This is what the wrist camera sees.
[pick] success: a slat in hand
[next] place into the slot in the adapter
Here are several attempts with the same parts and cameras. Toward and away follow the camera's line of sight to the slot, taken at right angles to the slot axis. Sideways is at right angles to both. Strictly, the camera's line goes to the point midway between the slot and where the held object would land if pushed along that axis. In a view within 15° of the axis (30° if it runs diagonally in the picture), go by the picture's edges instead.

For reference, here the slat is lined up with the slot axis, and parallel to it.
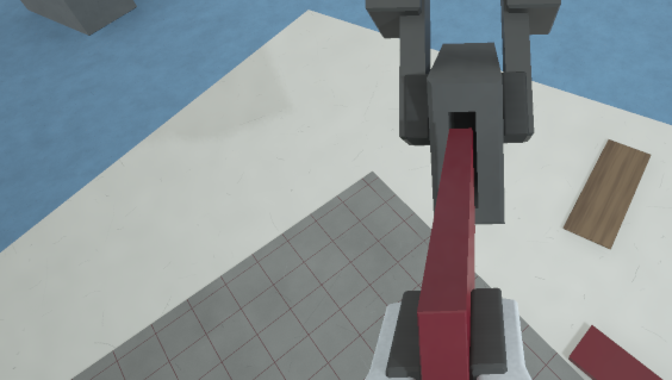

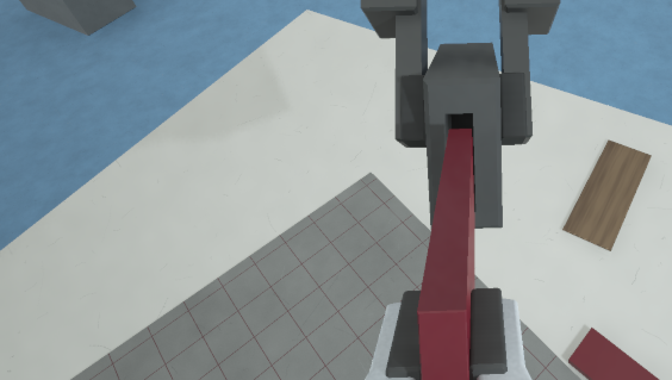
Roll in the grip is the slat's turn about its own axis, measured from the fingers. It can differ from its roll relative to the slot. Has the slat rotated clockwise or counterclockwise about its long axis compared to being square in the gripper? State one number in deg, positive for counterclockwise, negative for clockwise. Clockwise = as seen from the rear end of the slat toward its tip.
0
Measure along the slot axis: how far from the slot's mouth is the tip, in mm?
11.3 mm

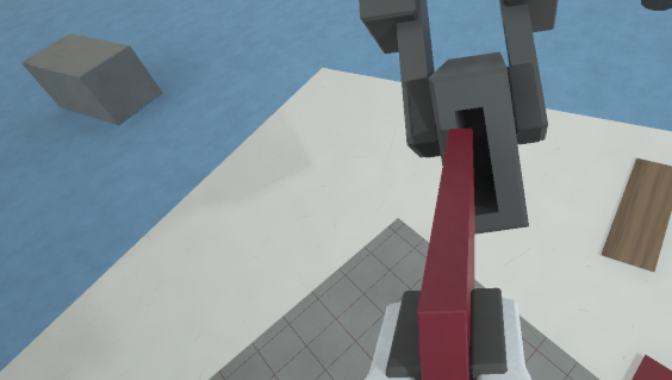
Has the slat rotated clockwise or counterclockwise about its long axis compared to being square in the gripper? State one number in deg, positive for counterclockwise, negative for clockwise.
0
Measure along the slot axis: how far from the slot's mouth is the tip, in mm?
4.4 mm

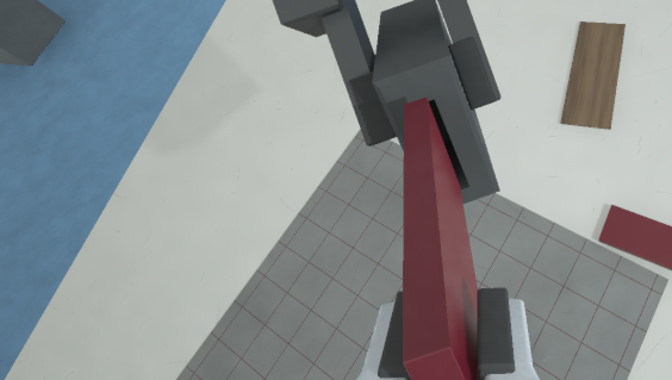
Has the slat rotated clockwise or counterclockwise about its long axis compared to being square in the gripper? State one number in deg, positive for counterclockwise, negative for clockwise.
15
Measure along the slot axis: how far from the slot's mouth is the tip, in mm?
8.6 mm

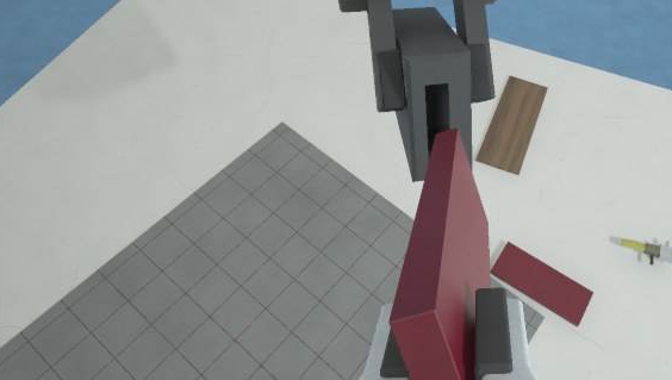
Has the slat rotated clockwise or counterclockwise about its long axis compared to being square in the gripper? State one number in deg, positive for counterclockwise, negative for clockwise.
15
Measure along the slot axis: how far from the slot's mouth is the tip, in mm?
44.9 mm

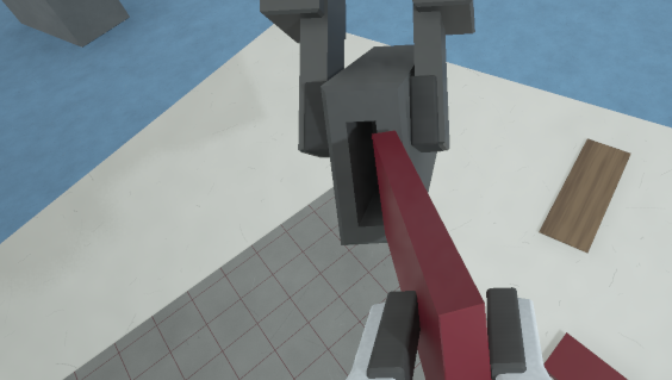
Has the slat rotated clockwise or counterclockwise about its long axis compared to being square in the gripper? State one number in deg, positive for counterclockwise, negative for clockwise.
3
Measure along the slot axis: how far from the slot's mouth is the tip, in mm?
3.8 mm
